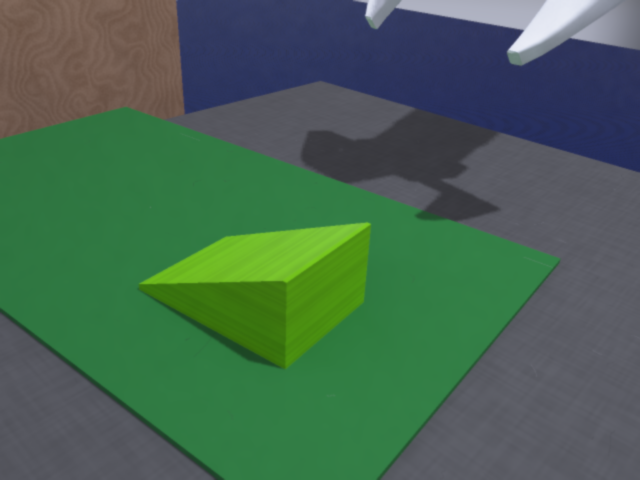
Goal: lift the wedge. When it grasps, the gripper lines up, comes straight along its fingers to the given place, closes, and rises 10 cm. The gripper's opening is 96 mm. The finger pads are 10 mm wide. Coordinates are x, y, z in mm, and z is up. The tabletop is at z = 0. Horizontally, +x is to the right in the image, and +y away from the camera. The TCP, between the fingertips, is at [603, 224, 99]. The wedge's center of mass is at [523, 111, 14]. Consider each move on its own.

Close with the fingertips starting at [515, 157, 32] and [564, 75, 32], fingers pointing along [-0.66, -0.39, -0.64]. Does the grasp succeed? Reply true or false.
false

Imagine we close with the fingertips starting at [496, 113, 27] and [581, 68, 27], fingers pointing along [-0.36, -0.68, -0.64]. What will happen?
It slips out of the fingers as they lift.

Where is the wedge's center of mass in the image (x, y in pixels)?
[272, 280]
